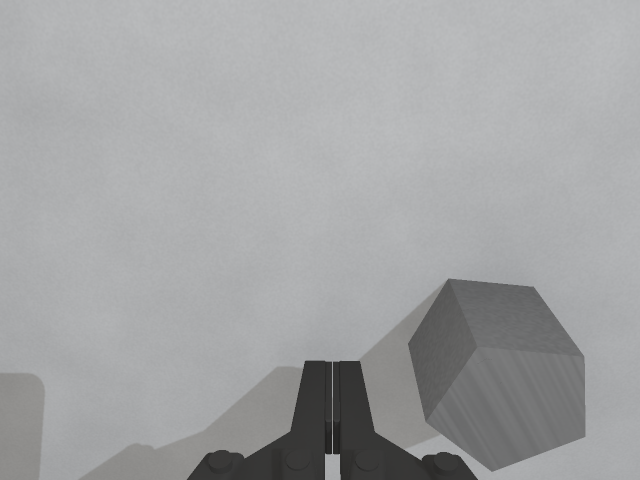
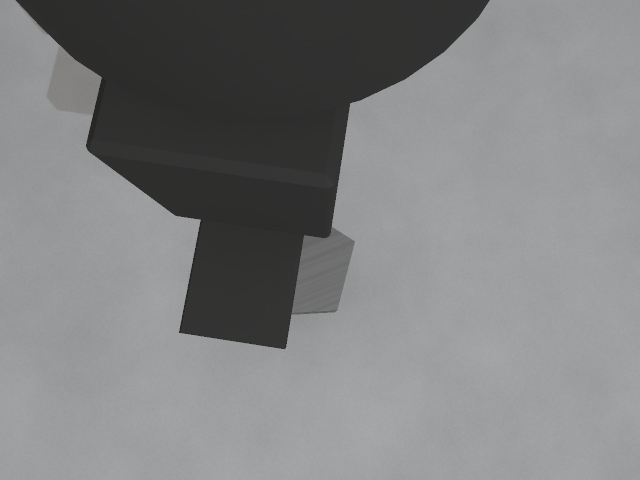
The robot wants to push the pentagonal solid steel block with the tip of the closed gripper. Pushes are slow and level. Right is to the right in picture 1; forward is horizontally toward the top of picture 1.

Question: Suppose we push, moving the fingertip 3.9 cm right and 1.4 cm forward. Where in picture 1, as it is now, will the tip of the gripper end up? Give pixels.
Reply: (488, 334)

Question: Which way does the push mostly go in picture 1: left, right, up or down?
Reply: right

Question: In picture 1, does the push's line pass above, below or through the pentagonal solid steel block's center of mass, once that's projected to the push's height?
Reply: Above it

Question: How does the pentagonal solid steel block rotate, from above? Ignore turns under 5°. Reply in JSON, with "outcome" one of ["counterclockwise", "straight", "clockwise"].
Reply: {"outcome": "clockwise"}

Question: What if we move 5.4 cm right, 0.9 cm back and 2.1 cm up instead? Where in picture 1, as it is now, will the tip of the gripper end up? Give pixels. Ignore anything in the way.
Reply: (568, 473)
